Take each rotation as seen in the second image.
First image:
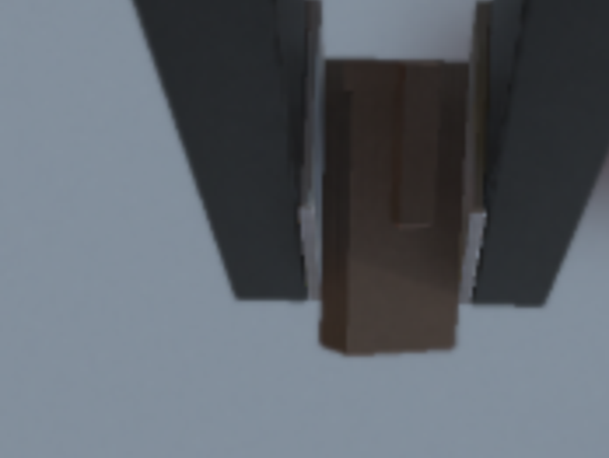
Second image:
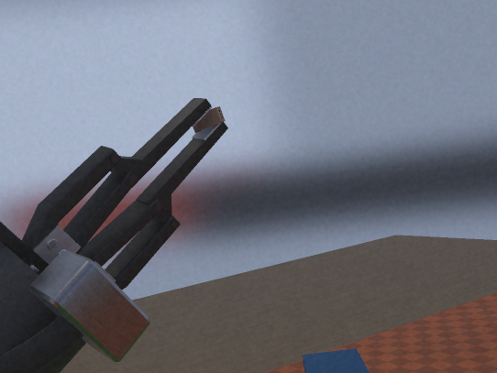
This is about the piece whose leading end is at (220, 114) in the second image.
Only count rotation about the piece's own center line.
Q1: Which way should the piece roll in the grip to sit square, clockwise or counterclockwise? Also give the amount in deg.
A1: Counterclockwise, 29°
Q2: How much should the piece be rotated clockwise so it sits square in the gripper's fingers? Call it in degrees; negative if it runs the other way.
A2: -29
